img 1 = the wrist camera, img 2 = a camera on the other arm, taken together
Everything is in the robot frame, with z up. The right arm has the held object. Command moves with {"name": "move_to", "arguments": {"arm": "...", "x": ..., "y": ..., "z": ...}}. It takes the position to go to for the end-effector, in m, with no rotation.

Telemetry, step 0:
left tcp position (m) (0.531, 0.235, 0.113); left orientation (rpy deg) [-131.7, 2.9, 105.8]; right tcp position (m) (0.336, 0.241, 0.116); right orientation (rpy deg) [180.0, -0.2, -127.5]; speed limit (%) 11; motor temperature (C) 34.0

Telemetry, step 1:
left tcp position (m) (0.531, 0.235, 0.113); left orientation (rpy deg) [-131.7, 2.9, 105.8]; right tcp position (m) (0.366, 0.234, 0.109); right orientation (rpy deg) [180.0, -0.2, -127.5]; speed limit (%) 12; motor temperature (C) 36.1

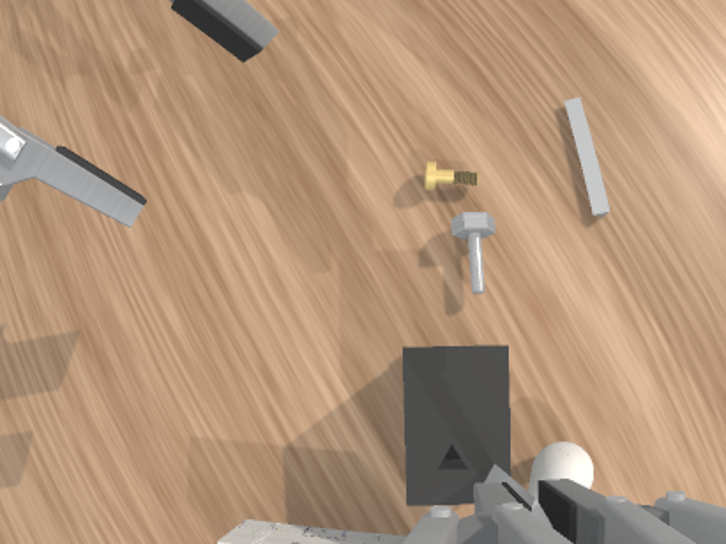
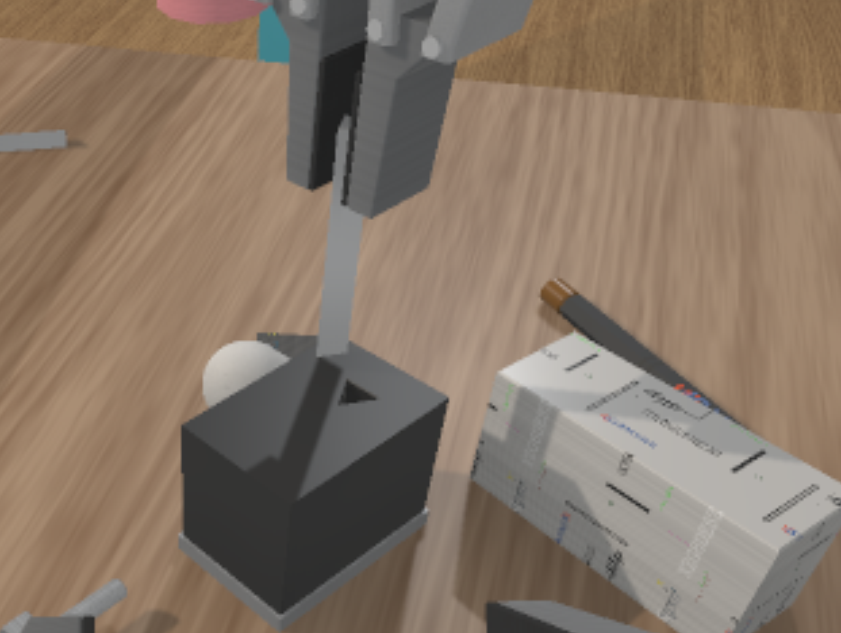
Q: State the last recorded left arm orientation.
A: [-131.7, 2.9, 105.8]

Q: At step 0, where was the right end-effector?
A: (0.336, 0.241, 0.116)

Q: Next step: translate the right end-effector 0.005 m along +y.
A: {"name": "move_to", "arguments": {"arm": "right", "x": 0.366, "y": 0.239, "z": 0.109}}
